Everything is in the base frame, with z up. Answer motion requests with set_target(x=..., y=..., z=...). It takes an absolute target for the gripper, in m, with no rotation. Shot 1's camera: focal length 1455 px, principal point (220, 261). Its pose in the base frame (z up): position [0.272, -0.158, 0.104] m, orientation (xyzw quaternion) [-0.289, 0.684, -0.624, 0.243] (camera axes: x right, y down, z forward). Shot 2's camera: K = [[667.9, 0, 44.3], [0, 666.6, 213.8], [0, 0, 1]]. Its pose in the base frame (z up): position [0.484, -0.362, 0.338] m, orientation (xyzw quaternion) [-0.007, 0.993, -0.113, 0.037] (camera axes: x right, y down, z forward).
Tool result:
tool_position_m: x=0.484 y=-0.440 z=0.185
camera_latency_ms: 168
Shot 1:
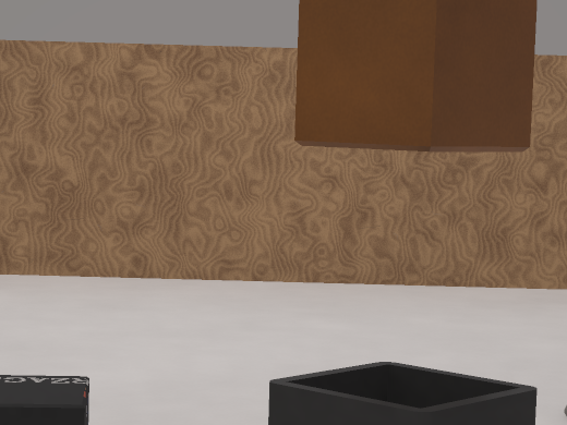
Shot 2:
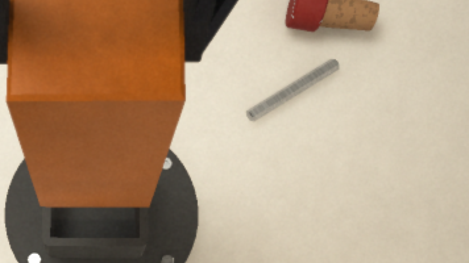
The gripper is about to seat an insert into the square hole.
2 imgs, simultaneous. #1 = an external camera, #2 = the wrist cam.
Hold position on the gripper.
set_target(x=0.484, y=-0.440, z=0.185)

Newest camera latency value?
168 ms
